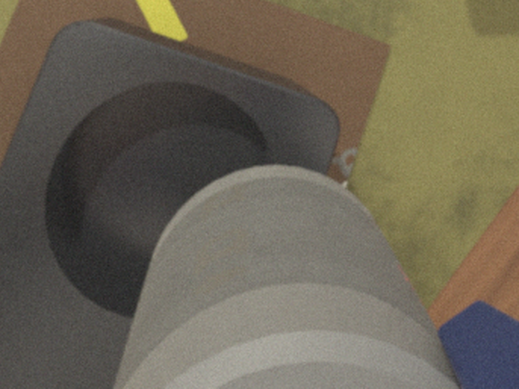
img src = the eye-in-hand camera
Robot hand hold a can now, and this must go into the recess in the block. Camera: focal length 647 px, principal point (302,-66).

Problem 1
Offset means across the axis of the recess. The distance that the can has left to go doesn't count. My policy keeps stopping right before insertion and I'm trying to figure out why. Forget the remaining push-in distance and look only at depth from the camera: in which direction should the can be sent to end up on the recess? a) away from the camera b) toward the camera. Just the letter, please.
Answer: b
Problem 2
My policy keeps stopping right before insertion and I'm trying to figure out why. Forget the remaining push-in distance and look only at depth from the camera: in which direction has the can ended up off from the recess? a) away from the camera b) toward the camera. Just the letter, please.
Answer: a
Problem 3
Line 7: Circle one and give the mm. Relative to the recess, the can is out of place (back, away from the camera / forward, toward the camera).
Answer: Back, away from the camera, 14 mm
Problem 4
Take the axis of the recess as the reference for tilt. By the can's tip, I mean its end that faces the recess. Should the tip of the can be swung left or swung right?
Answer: It should be swung left.
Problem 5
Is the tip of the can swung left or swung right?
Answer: It's swung right.
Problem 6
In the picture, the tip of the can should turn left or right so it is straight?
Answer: left
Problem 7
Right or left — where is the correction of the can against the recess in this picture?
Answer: Left
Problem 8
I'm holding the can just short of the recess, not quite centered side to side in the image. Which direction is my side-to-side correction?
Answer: Leftward.
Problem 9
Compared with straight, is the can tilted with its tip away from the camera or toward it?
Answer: It's tilted with its tip toward the camera.
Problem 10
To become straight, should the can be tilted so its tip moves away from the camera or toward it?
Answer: It should be tilted so its tip moves away from the camera.
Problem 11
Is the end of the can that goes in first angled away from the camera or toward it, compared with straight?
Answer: toward
